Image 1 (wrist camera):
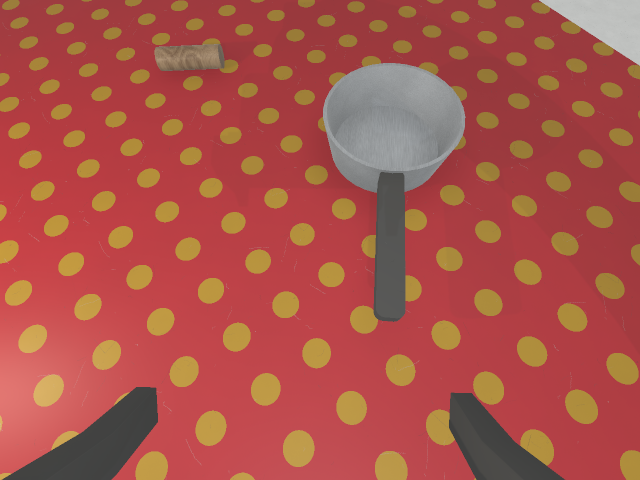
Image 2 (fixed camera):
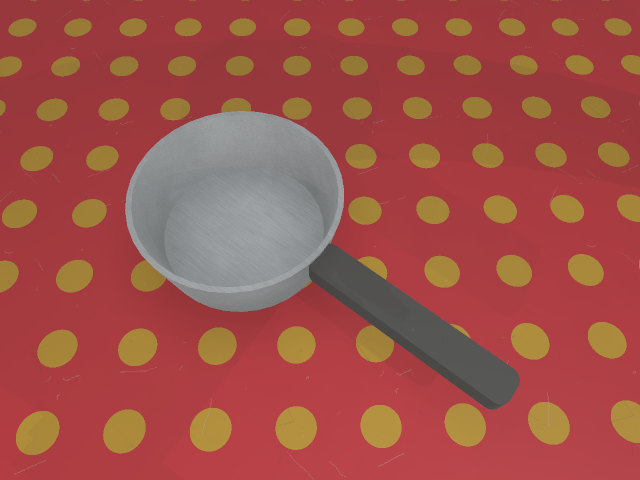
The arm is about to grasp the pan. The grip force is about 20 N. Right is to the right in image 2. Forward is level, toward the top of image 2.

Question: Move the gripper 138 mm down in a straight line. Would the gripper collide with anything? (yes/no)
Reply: no
